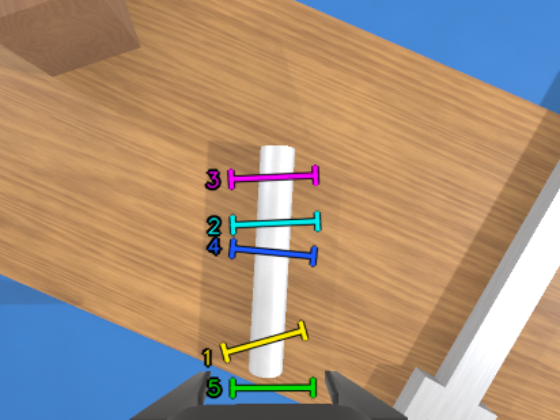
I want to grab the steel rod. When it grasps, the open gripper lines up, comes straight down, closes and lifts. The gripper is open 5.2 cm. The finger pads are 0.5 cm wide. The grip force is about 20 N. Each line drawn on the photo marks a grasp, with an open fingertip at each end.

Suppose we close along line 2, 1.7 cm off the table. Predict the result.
It slips out of the fingers as they lift.
